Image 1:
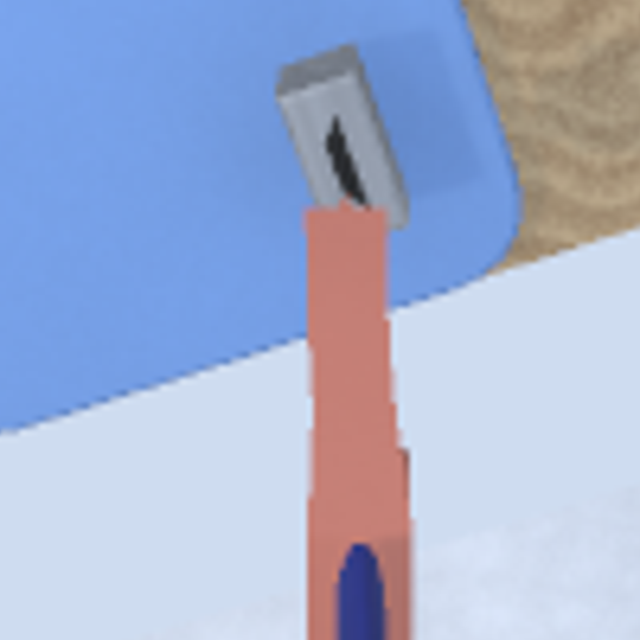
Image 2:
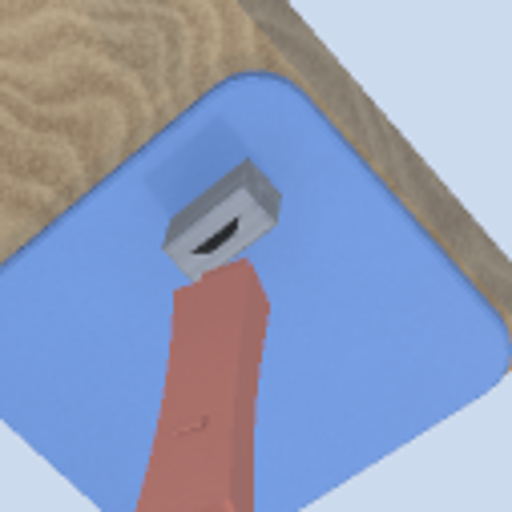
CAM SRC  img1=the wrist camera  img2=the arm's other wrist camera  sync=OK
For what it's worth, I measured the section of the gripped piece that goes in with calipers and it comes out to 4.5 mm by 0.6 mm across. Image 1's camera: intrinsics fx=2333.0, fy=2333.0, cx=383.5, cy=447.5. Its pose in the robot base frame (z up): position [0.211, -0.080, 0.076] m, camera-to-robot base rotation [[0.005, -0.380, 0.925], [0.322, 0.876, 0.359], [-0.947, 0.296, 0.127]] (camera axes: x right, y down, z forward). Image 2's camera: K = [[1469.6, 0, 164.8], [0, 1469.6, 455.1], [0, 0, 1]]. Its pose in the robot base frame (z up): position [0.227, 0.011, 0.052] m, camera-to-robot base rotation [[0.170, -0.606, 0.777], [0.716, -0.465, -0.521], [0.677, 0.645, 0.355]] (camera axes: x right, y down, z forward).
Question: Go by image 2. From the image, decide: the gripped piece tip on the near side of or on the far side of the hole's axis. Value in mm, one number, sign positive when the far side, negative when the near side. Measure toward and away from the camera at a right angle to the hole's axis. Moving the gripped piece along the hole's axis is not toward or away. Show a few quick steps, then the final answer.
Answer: Image 2: leading end at (226, 267), hole at (218, 239)
Image 1: leading end at (344, 226), hole at (343, 165)
Let g be the gap along the axis, d the offset away from image 2's camera, and s the offset to the right in image 2
s ≈ 1.2 mm
In image 2 it looks 2.2 mm out along the axis: 0.46 g + 0.89 d - 0.01 s = 2.2
In image 1 it looks 3.4 mm out along the axis: 0.32 g - 0.51 d + 0.8 s = 3.4
Solving: g = 6.4 mm, d = -0.8 mm
Answer: -0.8

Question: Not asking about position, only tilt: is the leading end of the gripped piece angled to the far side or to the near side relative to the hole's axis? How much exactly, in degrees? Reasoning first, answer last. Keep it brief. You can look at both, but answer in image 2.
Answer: Leading end at (226, 267)
30 mm back along its center line: (202, 455)
If it were straight, that would be at (186, 466)
The difference has a component of 14.0 px to the near side
At about 11.34 px/mm, that's 14.0 / 11.34 = 1.2 mm
Its back end leans asin(1.2 / 30) = 2° that way, so its leading end points to the far side
Answer: Far side, 2°

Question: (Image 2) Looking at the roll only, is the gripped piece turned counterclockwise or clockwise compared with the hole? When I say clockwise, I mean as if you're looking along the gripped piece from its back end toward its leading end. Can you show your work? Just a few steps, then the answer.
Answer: Across its leading end, its midline runs from (203, 275) to (249, 259)
Matched to the hole, that would run from (207, 281) to (244, 252)
So it's rolled about 19° clockwise
Answer: Clockwise

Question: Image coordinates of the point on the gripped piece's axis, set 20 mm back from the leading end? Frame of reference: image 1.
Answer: (351, 387)

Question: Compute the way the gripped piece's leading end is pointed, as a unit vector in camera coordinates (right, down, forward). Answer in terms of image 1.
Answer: [-0.03, -0.48, 0.88]

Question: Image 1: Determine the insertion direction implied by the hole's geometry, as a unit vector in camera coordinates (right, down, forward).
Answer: [-0.01, -0.43, 0.90]

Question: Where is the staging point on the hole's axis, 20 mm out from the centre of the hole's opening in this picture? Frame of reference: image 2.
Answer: (194, 353)

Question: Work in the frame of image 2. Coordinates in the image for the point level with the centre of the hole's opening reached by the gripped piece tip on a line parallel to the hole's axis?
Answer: (232, 234)

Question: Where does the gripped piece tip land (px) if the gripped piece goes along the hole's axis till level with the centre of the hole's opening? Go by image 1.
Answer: (344, 188)

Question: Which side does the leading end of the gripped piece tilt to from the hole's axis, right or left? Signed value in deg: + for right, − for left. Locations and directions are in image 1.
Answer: -1
